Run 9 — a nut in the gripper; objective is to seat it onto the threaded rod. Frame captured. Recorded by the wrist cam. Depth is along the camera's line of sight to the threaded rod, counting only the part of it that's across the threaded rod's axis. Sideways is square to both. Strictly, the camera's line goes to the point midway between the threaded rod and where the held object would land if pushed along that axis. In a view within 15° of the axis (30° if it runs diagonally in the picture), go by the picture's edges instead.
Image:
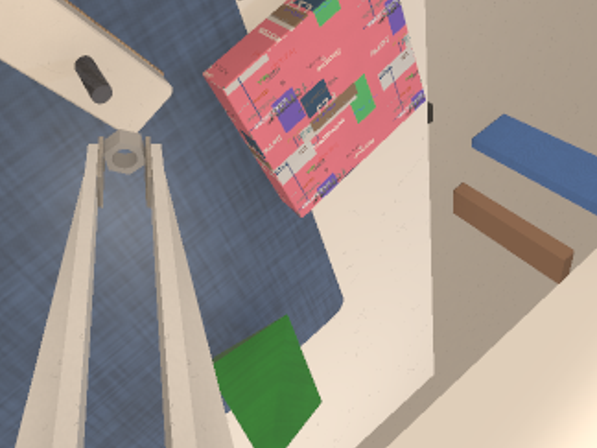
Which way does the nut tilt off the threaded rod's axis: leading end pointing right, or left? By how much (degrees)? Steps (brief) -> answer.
Leading end at (124, 144)
10 mm back along its center line: (124, 166)
If it were straight, that would be at (135, 163)
The difference has a component of 10.8 px left
At about 3.1 px/mm, that's 10.8 / 3.1 = 3.5 mm
Its back end leans asin(3.5 / 10) = 20° that way, so its leading end points right
Answer: right, 20°
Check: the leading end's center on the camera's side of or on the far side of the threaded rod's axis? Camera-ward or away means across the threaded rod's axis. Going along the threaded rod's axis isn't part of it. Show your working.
Leading end at (124, 144), threaded rod at (102, 94)
Gap along the axis ≈ 8.7 mm
Pushed straight on, it lands at (115, 129)
Its miss has a component of 36.6 px away from the camera
Scale that way ≈ 2.19 px/mm
Offset = 36.6 / 2.19 = 16.7 mm
Answer: far side
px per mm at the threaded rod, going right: 2.9
